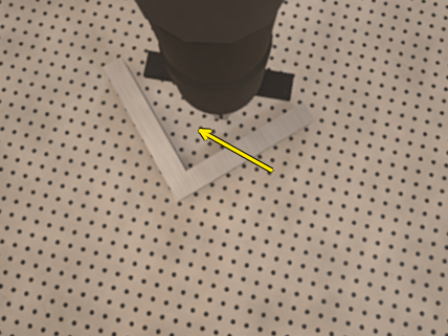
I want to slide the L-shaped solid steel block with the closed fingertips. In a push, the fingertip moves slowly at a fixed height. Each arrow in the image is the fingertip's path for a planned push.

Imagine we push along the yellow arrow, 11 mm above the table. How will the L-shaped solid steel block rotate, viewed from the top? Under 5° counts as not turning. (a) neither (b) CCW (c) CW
b
